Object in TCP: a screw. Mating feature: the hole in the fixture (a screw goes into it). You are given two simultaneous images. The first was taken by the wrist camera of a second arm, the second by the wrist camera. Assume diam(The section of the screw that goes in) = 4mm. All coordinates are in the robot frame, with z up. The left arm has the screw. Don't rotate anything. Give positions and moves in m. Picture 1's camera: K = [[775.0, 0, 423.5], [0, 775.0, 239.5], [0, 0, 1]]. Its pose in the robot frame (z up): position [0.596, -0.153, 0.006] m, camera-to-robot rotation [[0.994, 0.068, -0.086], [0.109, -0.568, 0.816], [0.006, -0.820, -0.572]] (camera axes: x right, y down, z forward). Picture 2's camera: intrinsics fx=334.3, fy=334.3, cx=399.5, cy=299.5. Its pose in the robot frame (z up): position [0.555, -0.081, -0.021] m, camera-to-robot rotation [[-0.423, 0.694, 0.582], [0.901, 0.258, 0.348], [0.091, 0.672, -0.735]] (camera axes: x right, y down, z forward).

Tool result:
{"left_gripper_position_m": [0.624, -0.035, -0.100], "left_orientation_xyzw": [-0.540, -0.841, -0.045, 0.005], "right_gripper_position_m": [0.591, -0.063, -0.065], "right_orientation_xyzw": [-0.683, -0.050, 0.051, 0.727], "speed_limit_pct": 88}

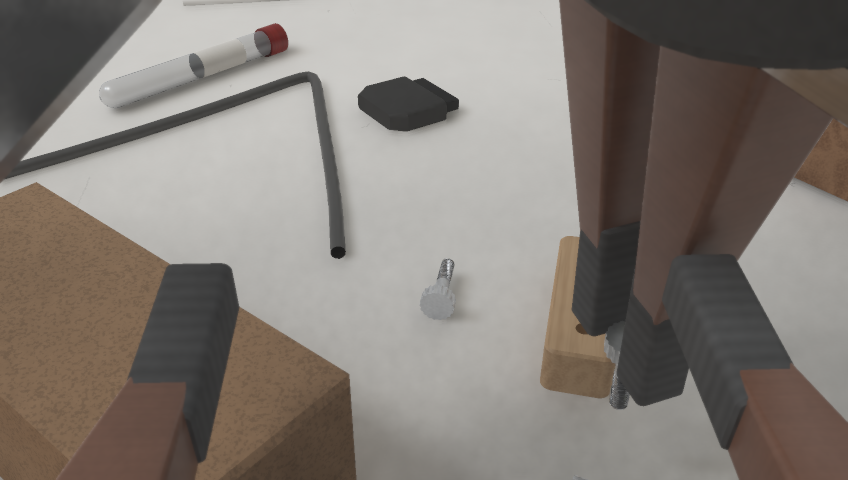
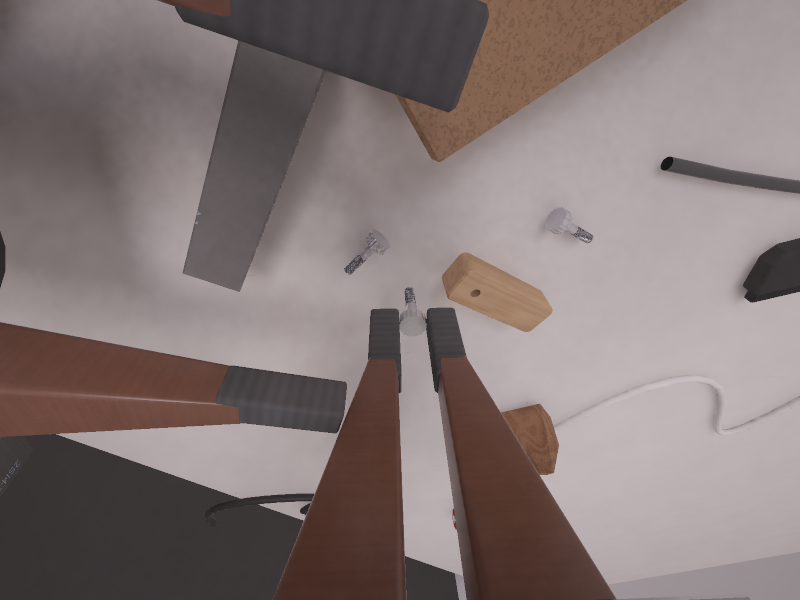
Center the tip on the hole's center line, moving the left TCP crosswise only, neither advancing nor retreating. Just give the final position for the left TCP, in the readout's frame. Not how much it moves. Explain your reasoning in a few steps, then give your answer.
Now at [0.624, -0.035, -0.100]
Move by [-0.005, 0.029, 0.000]
x: 0.624 - 0.005 = 0.619
y: -0.035 + 0.029 = -0.006
z: -0.100 + 0.000 = -0.100
So: [0.619, -0.006, -0.100]

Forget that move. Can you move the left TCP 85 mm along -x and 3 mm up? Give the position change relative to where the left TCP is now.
[-0.085, 0.000, 0.003]
